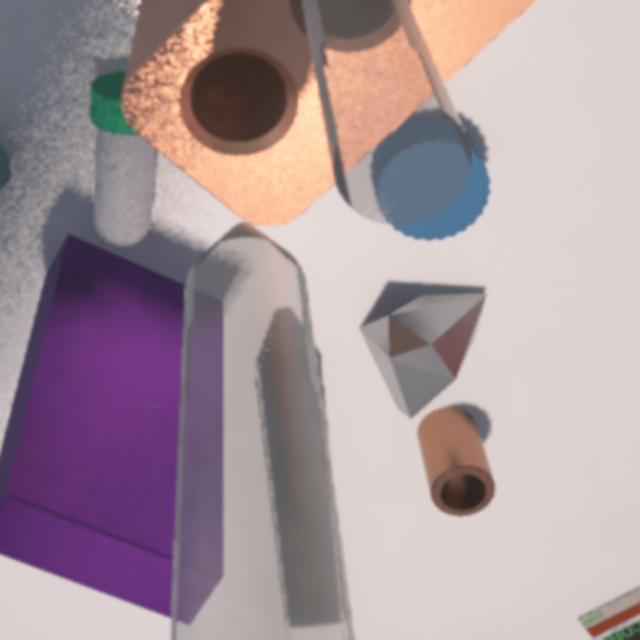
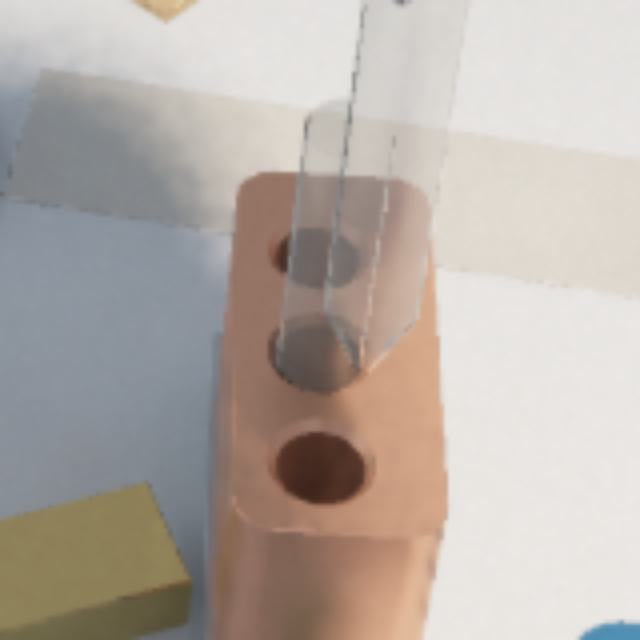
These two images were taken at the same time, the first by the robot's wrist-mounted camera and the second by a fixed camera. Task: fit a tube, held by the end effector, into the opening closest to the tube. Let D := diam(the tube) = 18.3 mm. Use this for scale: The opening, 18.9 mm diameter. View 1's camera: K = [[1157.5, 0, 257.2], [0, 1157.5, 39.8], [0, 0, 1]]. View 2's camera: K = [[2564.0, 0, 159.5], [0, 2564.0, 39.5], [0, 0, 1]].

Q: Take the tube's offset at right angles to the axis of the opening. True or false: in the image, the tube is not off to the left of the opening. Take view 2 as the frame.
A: True
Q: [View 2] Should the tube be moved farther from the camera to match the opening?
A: Yes
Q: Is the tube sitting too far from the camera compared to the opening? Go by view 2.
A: No
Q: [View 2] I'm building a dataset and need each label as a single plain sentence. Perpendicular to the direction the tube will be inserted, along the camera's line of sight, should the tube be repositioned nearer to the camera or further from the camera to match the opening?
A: It should be repositioned further from the camera.
